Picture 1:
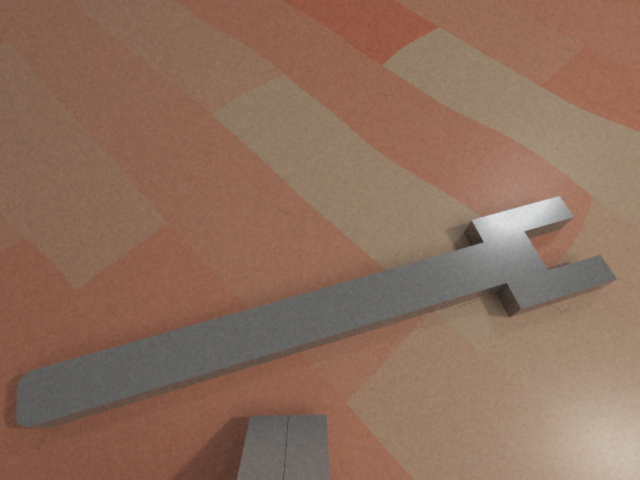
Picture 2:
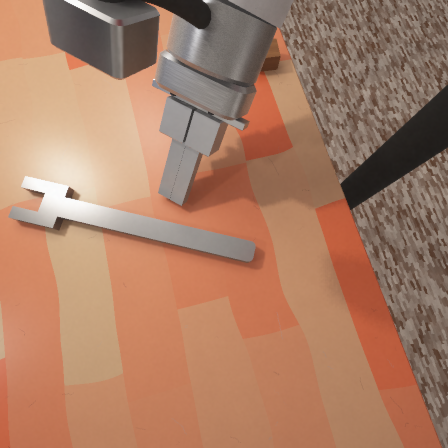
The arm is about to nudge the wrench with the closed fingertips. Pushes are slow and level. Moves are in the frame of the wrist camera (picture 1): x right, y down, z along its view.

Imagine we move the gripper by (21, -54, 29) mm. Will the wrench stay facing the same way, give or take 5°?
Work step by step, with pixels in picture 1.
The push goes from (289, 428) to (342, 274).
In picture 1, it goes mostly up.
The center of mass is at (356, 306).
The push's line passes left of the center of mass.
Pushing up, left of the center of mass, turns it clockwise.
Answer: No.
